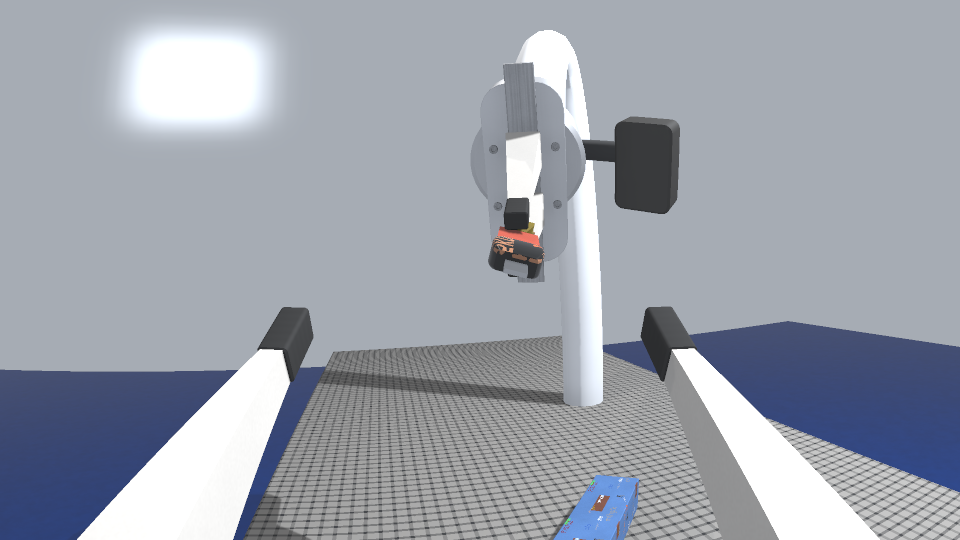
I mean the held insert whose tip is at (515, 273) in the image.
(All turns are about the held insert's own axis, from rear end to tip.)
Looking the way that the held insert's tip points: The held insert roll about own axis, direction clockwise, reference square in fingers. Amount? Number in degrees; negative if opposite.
-17.3
